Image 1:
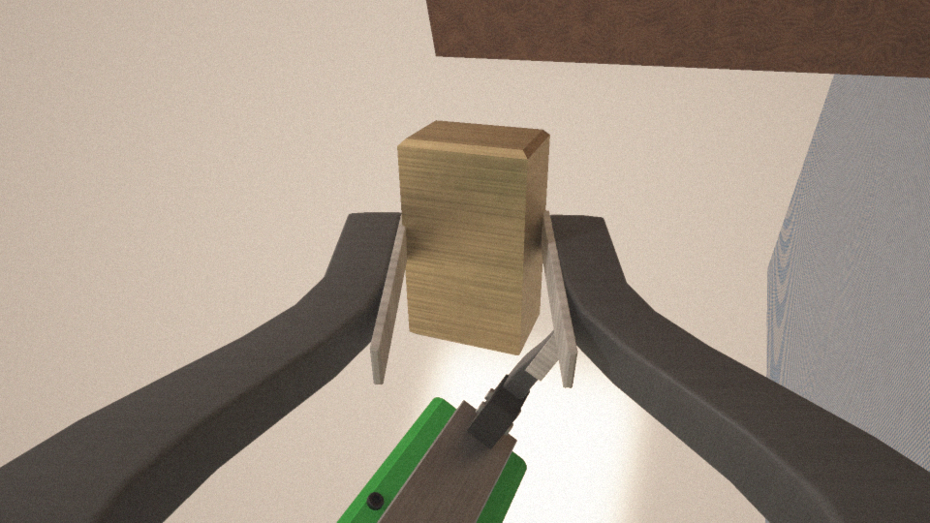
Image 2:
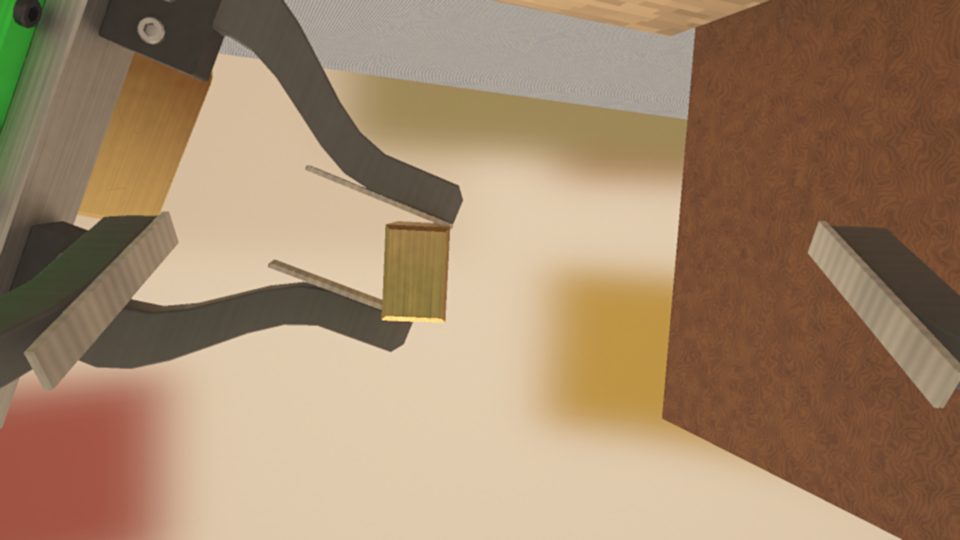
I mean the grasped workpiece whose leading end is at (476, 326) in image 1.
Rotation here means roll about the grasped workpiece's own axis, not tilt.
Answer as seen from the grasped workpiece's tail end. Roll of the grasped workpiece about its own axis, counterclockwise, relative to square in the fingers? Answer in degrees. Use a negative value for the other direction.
-19
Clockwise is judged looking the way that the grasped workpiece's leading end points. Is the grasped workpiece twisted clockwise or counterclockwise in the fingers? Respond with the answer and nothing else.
Clockwise
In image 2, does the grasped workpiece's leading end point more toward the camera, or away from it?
Toward
